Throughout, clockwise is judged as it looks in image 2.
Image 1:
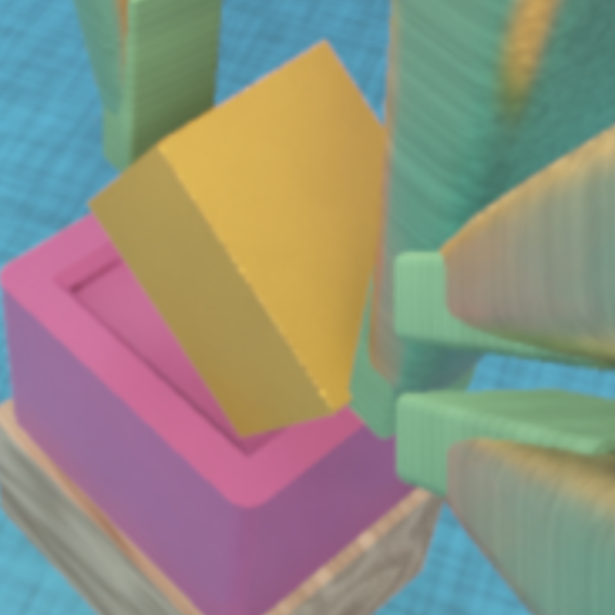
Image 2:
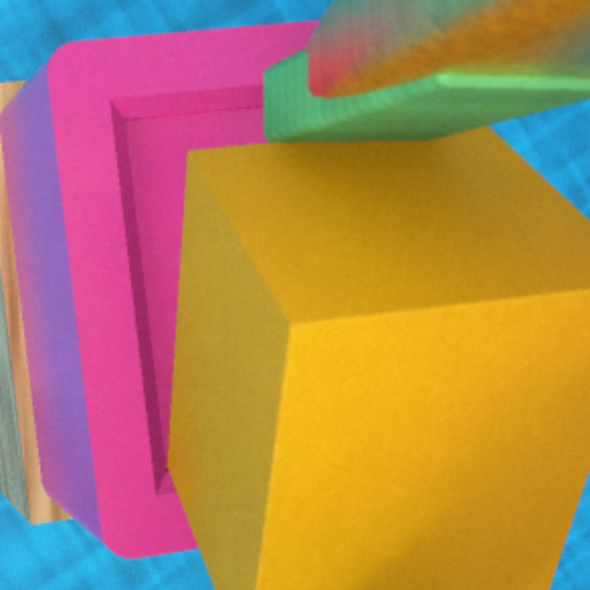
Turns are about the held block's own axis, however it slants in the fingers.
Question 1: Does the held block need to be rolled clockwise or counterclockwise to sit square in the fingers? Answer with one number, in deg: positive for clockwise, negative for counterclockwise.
7

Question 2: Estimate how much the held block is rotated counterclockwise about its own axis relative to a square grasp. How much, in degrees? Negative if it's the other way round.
7
